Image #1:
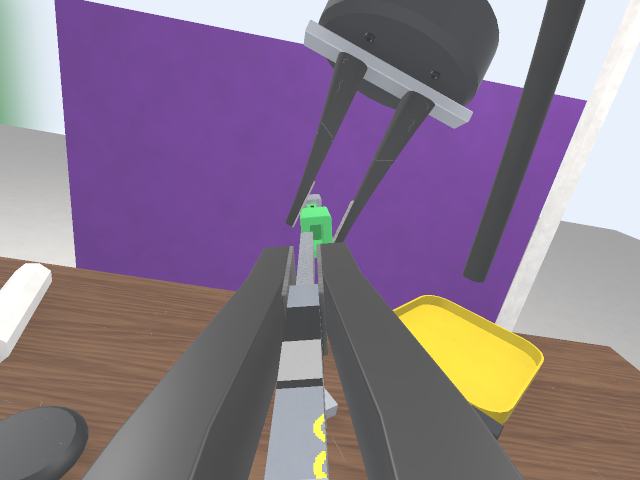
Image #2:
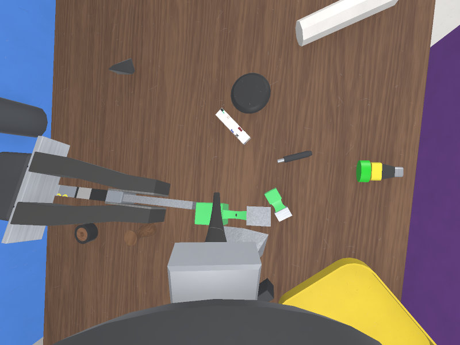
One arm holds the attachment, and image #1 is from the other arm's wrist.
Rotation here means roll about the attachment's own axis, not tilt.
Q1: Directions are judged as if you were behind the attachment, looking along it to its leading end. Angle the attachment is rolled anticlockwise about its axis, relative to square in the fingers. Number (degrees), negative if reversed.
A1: -30
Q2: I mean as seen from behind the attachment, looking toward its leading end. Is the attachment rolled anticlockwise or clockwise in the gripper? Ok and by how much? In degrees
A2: 30 degrees clockwise
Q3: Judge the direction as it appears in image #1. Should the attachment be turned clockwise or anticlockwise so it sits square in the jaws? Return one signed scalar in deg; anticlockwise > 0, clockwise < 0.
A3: -30
